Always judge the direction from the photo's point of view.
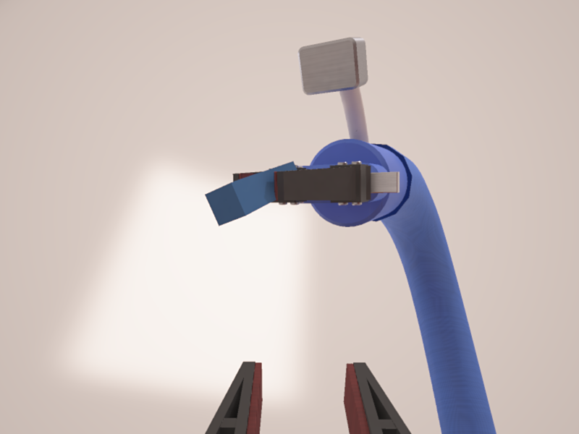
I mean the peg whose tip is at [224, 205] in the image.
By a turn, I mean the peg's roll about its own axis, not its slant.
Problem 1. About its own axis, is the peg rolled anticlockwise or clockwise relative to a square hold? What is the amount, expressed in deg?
18 deg anticlockwise

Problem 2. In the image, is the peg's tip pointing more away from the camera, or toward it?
Toward

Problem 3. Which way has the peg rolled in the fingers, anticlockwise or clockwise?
Anticlockwise
